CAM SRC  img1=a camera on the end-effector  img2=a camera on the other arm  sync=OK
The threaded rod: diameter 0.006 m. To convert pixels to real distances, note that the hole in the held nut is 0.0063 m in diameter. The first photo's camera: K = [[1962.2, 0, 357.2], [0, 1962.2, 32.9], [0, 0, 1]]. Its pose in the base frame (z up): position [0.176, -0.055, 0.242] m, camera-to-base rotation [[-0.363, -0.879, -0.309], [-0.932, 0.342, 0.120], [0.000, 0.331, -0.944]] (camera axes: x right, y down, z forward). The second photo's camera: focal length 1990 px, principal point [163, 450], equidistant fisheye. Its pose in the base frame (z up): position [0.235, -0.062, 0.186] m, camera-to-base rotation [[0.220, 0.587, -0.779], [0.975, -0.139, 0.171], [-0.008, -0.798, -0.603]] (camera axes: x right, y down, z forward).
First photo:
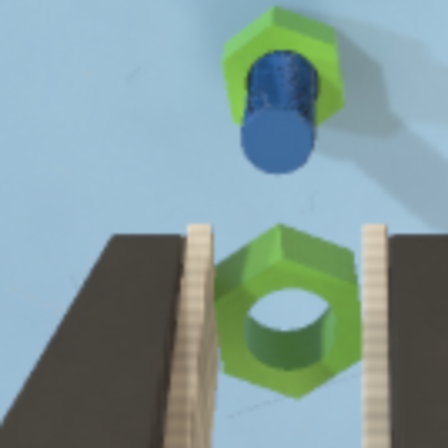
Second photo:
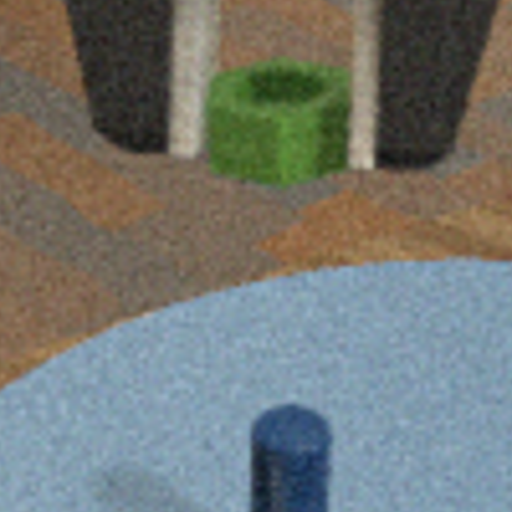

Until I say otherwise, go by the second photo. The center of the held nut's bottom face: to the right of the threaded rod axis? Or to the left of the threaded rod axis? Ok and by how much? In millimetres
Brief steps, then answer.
Leading end at [282, 156], threaded rod at [291, 426]
Gap along the axis ≈ 20.9 mm
Pushed straight on, it lands at [275, 405]
Its miss has a component of 16.7 px to the left
Scale that way ≈ 13.63 px/mm
Offset = 16.7 / 13.63 = 1.2 mm
So: Left, 1.2 mm
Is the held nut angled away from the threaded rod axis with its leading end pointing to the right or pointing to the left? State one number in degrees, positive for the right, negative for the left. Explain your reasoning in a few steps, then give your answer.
Leading end at [282, 156]
10 mm back along its center line: [274, 19]
If it were straight, that would be at [286, 23]
The difference has a component of 11.5 px to the left
At about 15.23 px/mm, that's 11.5 / 15.23 = 0.8 mm
Its rear end leans asin(0.8 / 10) = 5° that way, so its leading end points to the right
So: 5
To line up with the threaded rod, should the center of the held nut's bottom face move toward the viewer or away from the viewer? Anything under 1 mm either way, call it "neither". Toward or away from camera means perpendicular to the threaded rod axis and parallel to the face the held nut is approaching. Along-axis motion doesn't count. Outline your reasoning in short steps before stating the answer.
The second photo: leading end at [282, 156], threaded rod at [291, 426]
The first photo: leading end at [286, 291], threaded rod at [277, 141]
Let g be the gap along the axis, d the offset away from the second photo's camera, and s the offset to the right in the second photo
s ≈ -1.2 mm
In the second photo it looks 18.4 mm out along the axis: 0.81 g + 0.59 d = 18.4
In the first photo it looks 10.2 mm out along the axis: 0.38 g + 0.91 d + 0.17 s = 10.2
Solving: g = 20.7 mm, d = 2.8 mm
So: Toward
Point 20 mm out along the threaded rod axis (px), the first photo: [266, 253]
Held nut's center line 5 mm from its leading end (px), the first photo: [290, 329]
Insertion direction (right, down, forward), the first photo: [0.00, -0.33, 0.94]
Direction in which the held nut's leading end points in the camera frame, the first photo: [-0.08, -0.39, 0.92]
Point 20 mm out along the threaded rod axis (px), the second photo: [300, 187]
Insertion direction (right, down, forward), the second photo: [0.01, 0.80, 0.60]
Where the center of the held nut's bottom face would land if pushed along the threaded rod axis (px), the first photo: [295, 170]
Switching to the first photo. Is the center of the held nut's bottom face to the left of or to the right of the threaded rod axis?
Right
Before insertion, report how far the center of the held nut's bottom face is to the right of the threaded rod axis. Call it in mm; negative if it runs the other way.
1.6
